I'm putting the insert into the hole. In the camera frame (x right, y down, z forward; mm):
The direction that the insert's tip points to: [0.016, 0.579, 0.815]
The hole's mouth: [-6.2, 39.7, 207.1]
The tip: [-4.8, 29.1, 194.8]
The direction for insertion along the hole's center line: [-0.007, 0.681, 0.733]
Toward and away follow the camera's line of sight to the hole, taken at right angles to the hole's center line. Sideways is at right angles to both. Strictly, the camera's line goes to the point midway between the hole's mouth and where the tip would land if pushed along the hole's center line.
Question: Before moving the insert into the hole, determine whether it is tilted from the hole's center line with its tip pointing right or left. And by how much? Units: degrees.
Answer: right, 2°
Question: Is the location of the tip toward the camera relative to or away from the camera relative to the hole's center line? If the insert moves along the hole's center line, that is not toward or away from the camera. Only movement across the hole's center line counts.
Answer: toward
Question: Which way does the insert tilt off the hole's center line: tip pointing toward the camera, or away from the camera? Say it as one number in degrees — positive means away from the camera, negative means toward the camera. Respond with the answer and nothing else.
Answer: 7
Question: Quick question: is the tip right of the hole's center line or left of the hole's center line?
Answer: right
